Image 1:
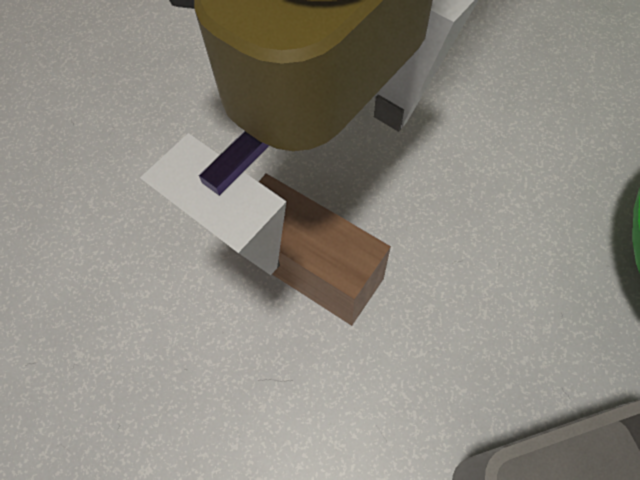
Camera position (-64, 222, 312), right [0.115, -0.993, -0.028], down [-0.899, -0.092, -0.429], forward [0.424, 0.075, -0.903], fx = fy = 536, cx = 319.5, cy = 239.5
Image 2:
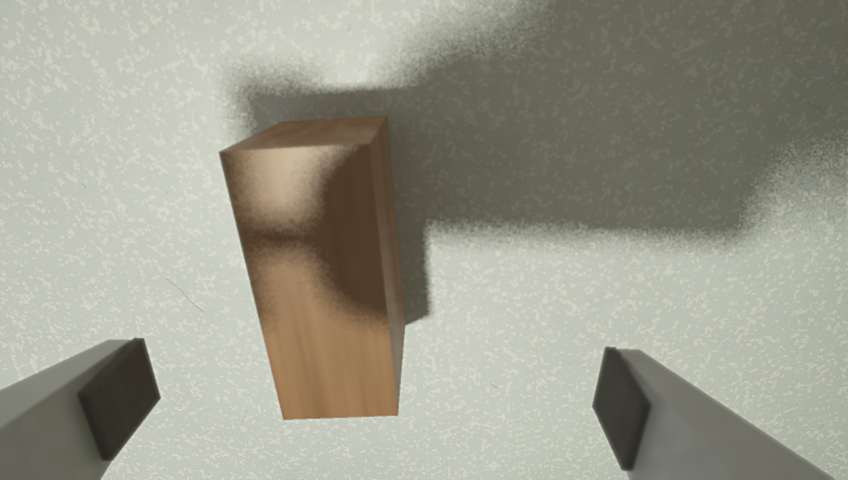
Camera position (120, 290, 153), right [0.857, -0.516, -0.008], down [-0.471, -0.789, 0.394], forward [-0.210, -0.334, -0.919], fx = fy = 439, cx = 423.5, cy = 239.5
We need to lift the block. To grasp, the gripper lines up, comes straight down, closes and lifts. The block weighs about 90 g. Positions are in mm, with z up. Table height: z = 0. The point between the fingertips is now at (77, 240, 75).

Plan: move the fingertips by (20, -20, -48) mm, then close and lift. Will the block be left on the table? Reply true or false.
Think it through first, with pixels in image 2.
Open fingertips: (326, 286) and (626, 292)
Their height above the table: 27 mm
Way in: a finger hits the block at (311, 346).
Answer: true
